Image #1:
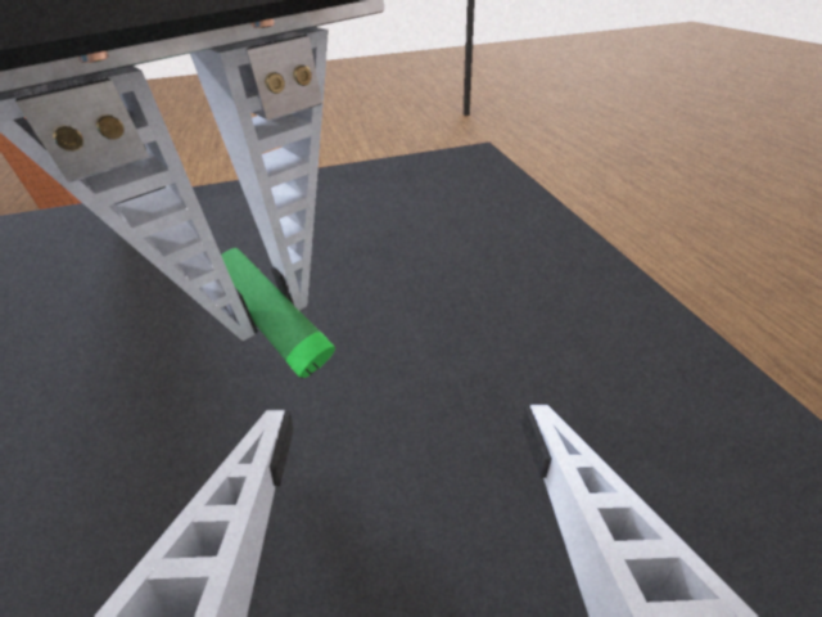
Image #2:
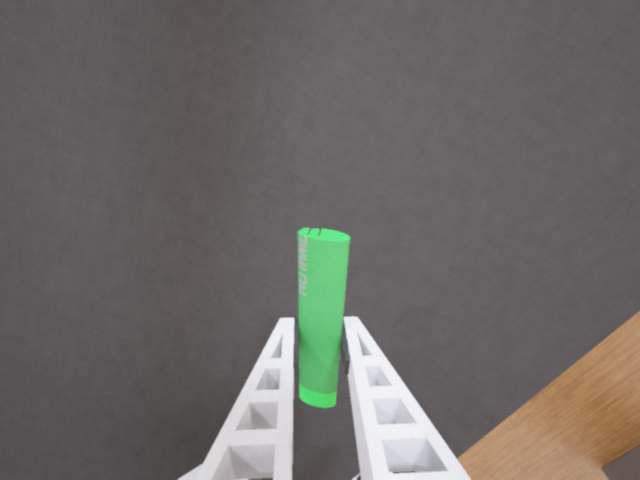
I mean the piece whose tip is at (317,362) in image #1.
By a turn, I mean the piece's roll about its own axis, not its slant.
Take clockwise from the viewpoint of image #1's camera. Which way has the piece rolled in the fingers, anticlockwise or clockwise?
anticlockwise
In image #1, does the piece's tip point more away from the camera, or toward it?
toward
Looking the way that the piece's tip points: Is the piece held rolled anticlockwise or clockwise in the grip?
clockwise
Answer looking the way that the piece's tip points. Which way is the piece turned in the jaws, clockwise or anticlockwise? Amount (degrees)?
16 deg clockwise
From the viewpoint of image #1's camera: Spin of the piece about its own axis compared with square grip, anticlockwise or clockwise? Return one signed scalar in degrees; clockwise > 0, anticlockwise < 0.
-16
